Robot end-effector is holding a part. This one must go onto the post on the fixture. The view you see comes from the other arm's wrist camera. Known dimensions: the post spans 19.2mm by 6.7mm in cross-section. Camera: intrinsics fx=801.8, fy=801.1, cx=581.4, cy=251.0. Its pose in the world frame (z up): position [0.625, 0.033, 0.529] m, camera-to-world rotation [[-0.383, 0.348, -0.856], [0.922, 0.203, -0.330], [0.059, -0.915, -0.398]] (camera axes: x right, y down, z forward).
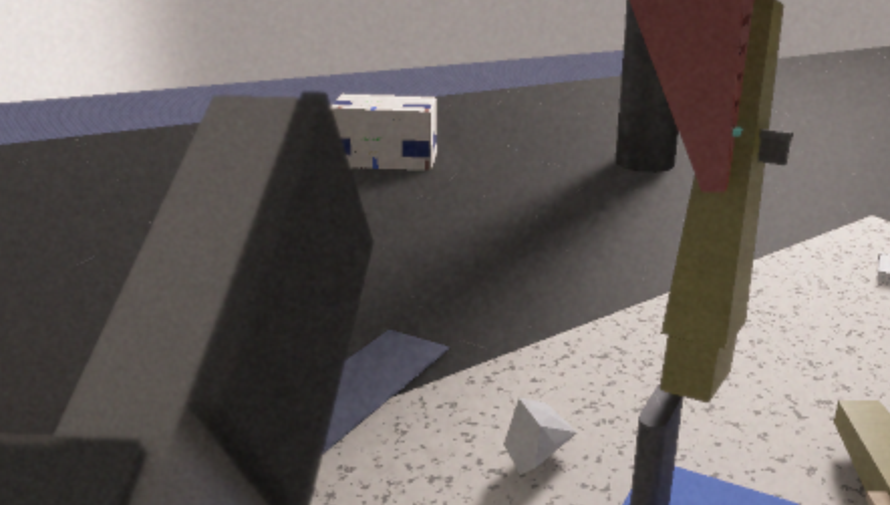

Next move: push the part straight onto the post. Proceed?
No. Tilt the part's back end 11 degrees toward the camera, pivoting on its leading end. Move the part 7.2 mm left and 8.0 mm toward the camera. Then push it straight on.
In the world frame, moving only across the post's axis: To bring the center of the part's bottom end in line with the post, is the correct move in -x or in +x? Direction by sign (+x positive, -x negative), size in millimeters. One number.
9.3
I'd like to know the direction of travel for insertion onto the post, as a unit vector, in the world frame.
[0.00, 0.00, -1.00]
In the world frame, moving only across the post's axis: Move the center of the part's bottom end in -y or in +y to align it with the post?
-y
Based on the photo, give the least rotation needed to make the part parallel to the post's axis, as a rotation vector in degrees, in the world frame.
[-1, 11, 0]
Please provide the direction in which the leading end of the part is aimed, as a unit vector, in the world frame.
[0.19, 0.01, -0.98]
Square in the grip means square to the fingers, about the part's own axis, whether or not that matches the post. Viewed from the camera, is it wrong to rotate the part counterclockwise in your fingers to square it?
No
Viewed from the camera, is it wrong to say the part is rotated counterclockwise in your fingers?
Yes
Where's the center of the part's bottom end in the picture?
(696, 380)
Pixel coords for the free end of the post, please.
(662, 403)
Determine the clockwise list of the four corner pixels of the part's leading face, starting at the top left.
(685, 359), (731, 371), (708, 404), (658, 390)
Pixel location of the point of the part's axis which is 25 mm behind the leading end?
(713, 279)
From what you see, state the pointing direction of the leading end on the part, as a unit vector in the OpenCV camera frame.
[-0.12, 0.97, 0.23]
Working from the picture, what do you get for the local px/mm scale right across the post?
4.4
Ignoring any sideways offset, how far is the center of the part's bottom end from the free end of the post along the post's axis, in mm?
2.6 mm
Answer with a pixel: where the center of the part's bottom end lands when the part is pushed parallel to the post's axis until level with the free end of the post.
(695, 389)
